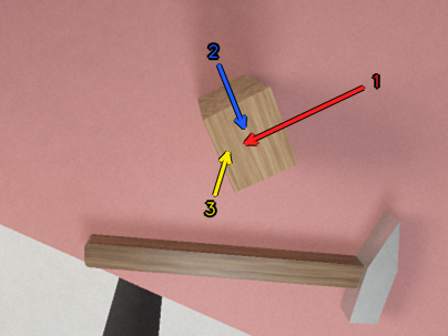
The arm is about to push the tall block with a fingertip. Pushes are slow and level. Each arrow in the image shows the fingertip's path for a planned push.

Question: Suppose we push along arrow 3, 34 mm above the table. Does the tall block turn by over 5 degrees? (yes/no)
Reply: no

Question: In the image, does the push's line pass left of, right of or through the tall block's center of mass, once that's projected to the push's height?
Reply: Through it

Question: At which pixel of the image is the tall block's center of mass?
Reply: (240, 126)

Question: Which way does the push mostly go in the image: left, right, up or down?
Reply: up
